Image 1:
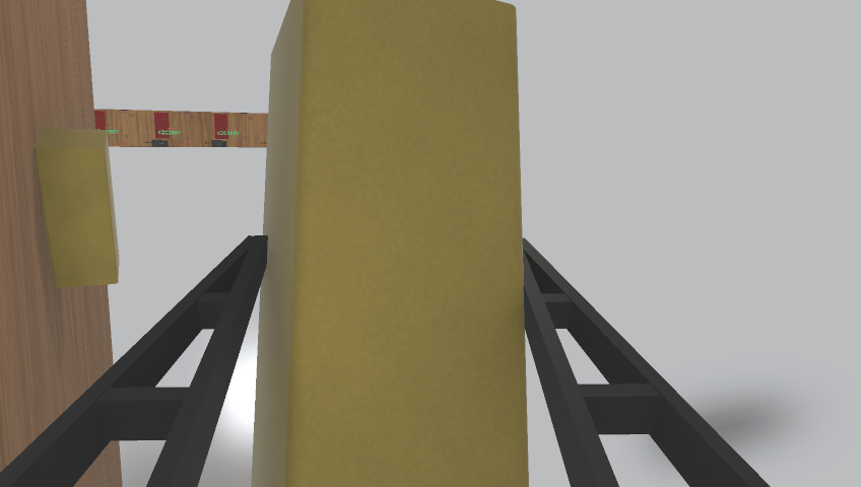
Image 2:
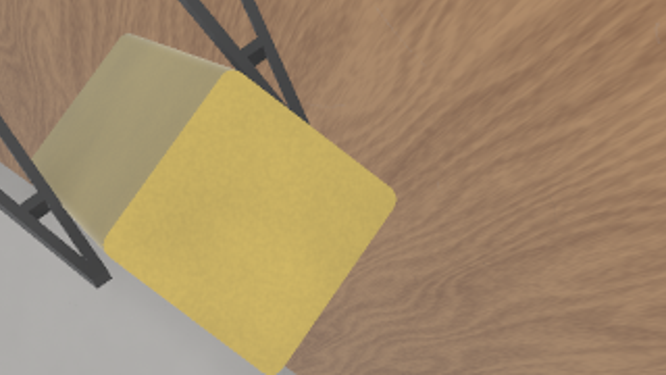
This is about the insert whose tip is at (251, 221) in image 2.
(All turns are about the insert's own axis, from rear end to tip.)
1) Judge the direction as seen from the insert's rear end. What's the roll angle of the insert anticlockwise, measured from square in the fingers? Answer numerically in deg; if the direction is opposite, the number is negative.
-19
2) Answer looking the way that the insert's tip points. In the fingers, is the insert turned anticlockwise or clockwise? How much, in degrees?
clockwise, 19°
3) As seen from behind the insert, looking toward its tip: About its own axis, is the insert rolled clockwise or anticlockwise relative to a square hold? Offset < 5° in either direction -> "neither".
clockwise
